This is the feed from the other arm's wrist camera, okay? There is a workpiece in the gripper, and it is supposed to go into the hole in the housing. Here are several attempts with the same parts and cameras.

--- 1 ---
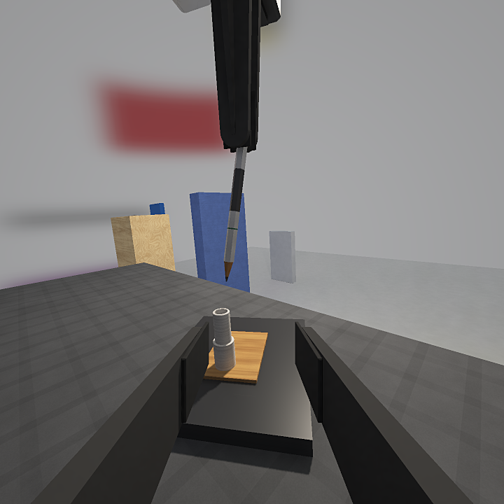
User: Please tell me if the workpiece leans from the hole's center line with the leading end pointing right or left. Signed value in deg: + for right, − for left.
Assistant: -11
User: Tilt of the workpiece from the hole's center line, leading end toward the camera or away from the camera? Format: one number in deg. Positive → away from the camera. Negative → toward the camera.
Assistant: -5
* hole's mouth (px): (221,311)
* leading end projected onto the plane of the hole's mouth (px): (228,312)

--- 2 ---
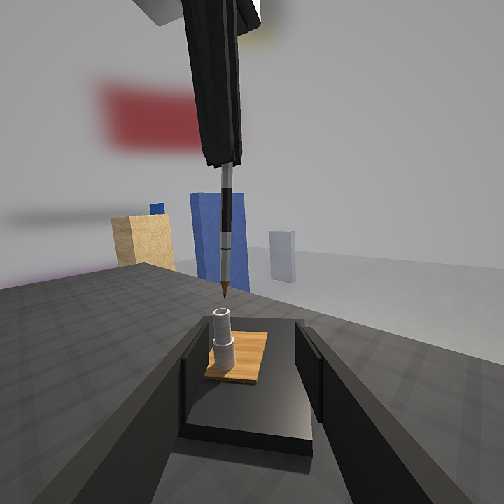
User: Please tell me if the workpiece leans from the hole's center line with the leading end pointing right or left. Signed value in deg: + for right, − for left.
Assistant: -5
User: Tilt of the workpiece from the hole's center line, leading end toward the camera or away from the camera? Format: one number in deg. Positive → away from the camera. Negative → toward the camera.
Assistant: 4
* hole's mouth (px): (221,311)
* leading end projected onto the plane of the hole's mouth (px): (225,310)

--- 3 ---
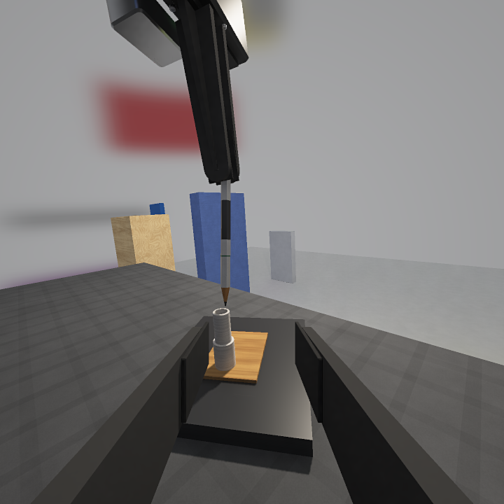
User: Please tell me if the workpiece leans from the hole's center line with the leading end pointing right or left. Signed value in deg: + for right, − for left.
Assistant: -5
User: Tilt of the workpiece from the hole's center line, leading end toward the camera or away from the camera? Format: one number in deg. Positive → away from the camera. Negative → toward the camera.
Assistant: -9
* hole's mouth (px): (221,311)
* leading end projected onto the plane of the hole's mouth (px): (225,309)

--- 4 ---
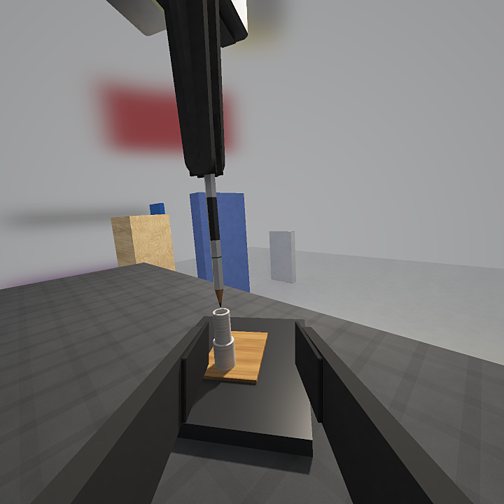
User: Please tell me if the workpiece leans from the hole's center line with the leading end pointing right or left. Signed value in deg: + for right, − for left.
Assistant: 0
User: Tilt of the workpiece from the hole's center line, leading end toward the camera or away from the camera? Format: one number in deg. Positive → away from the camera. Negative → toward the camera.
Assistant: 0
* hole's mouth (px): (221,311)
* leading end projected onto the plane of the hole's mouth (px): (221,311)

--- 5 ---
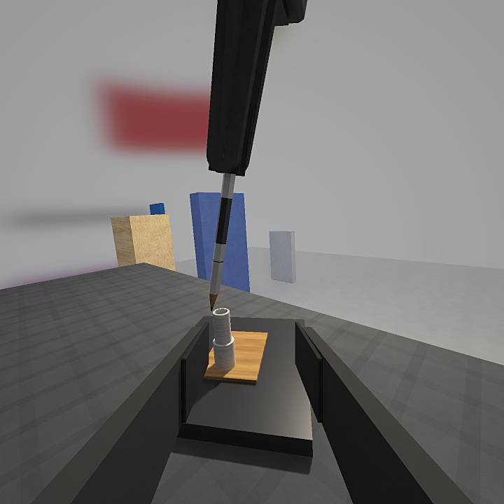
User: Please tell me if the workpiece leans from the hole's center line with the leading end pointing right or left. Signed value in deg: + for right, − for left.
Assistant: -12
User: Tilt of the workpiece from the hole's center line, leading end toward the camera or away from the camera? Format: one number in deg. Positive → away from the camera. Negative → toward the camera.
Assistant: 7
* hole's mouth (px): (221,311)
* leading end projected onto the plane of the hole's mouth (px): (211,316)

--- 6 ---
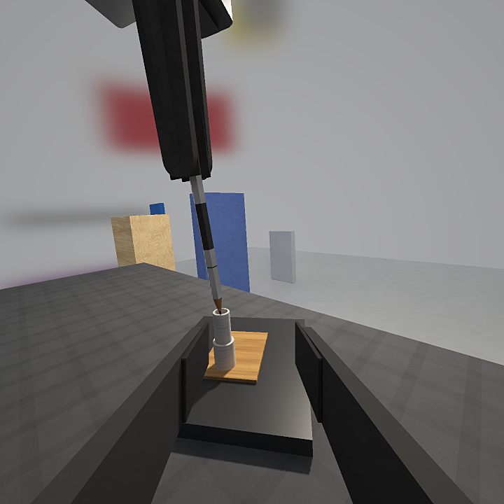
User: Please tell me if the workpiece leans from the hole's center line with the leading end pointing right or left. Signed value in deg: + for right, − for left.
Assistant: 5
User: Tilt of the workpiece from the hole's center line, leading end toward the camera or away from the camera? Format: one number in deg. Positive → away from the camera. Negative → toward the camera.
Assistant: 8
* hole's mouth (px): (221,311)
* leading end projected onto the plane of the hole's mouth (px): (220,314)

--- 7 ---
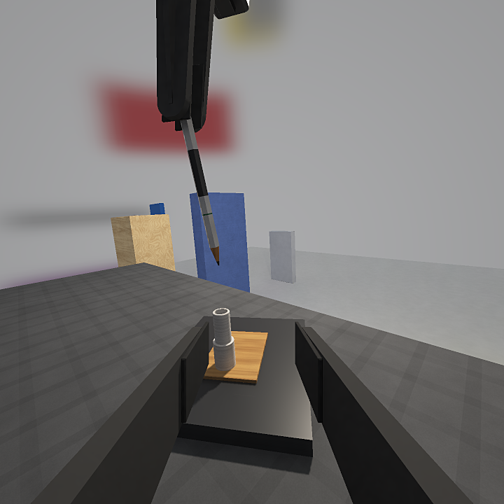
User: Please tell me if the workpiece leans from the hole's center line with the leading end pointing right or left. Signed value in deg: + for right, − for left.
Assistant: 8
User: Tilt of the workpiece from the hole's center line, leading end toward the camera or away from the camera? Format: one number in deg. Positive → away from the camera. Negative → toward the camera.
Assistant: 4
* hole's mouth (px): (221,311)
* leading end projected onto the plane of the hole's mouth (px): (222,309)

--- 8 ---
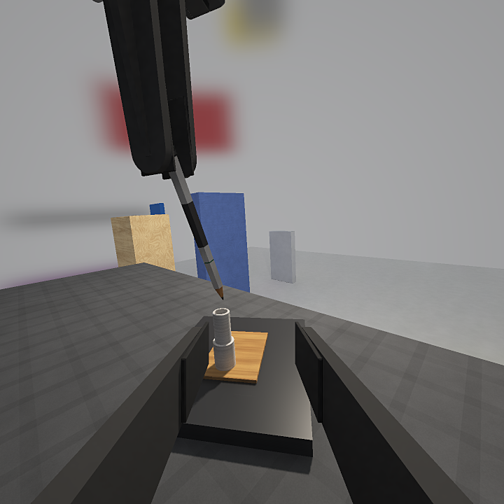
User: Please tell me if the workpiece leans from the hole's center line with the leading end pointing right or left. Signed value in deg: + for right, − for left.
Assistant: 12
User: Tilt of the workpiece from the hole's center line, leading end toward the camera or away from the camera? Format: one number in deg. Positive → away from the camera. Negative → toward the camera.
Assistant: 23
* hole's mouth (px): (221,311)
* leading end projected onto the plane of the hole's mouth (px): (223,309)
